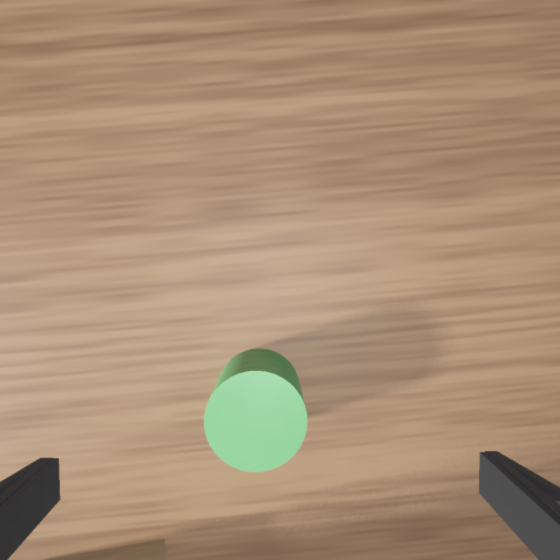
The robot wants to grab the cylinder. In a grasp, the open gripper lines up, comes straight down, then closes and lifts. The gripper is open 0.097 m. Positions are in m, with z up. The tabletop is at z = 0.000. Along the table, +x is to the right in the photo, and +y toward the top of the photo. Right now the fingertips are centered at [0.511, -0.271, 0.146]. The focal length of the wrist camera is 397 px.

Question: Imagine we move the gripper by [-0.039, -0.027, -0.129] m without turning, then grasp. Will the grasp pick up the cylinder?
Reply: No

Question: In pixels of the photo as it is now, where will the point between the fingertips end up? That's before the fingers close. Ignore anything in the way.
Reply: [202, 397]
